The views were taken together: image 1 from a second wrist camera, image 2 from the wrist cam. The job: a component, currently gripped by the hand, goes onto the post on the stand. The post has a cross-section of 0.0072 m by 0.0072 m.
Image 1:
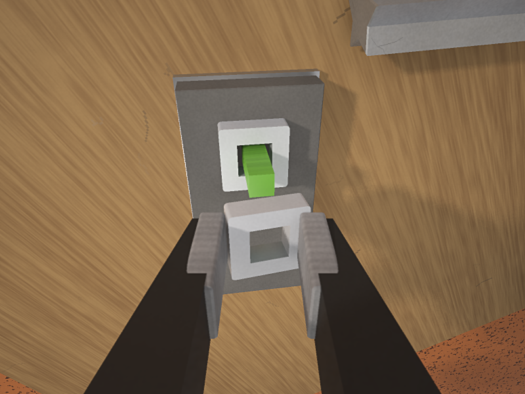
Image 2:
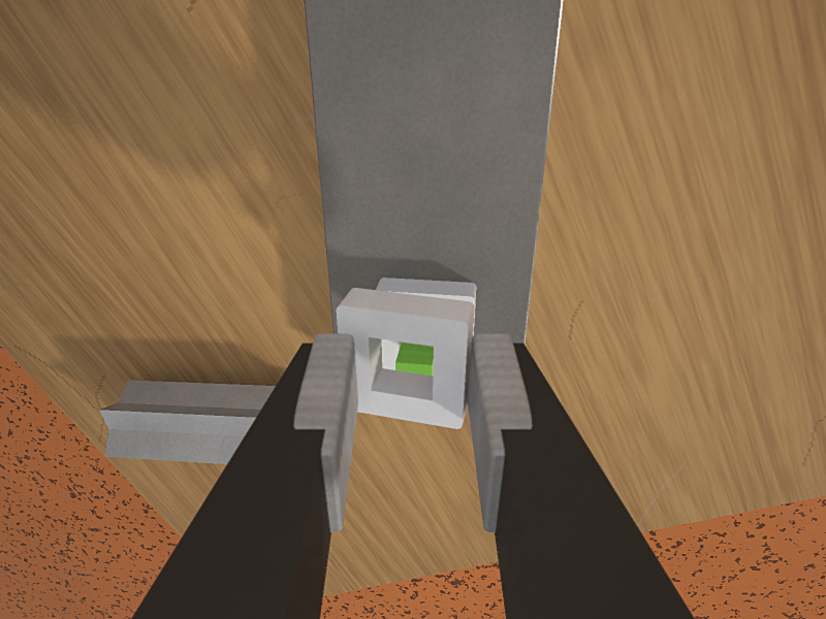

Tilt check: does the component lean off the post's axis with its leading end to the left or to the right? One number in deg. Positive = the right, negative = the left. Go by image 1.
-6

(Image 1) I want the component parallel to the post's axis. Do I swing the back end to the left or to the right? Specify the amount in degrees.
Left, 6°

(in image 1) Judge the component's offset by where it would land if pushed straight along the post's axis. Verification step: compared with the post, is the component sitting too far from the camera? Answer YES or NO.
YES

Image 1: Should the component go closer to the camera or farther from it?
Closer

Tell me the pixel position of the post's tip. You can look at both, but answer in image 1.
(261, 185)

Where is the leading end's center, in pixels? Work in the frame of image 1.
(263, 229)

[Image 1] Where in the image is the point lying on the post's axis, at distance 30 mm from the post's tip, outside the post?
(281, 260)

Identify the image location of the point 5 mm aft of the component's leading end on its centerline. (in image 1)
(268, 240)

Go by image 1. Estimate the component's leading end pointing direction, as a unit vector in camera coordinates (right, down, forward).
[-0.25, -0.53, 0.81]

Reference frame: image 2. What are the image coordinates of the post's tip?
(413, 378)

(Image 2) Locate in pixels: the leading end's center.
(411, 347)

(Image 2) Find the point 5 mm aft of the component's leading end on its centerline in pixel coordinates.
(403, 363)

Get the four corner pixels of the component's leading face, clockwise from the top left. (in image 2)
(350, 286), (475, 301), (468, 405), (356, 386)

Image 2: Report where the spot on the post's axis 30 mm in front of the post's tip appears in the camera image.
(385, 497)

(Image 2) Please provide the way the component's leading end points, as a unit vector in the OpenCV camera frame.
[0.25, -0.48, 0.84]

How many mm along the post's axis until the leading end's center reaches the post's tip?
6 mm

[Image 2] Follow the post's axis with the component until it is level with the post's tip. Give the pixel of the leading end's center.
(415, 331)

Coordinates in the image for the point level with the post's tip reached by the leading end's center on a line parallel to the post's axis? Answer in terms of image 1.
(260, 217)
